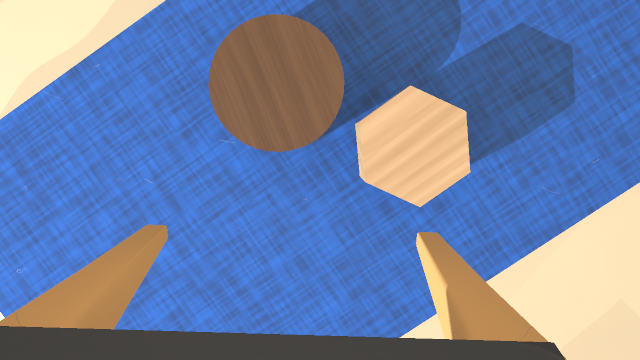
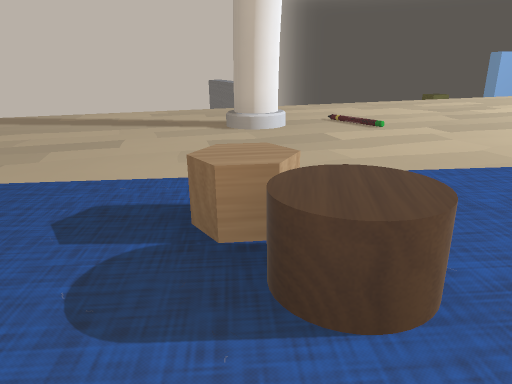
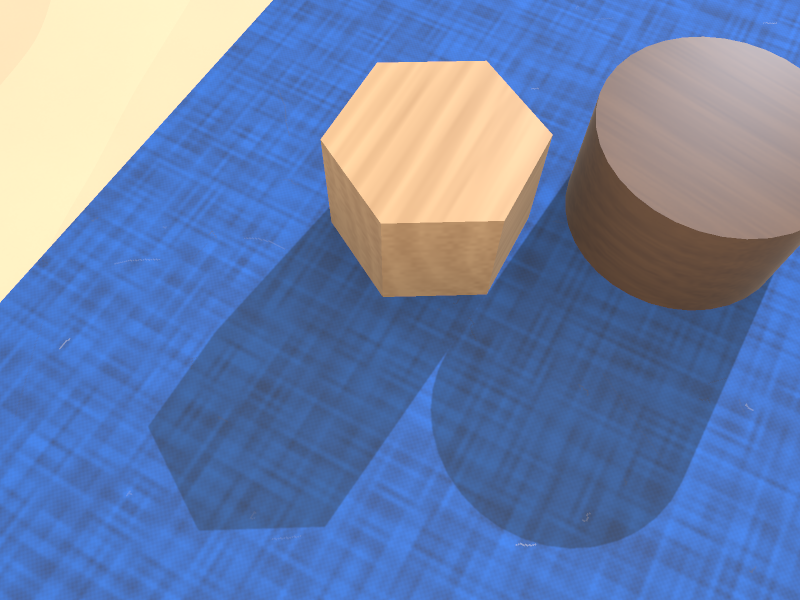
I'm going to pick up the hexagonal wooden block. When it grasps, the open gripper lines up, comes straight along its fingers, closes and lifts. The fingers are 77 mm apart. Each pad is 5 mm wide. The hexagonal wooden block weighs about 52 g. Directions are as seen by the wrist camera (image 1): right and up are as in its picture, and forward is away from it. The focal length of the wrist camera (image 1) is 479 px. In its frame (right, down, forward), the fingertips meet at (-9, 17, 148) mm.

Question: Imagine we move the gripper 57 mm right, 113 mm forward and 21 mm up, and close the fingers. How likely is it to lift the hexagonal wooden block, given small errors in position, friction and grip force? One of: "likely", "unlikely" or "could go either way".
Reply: could go either way
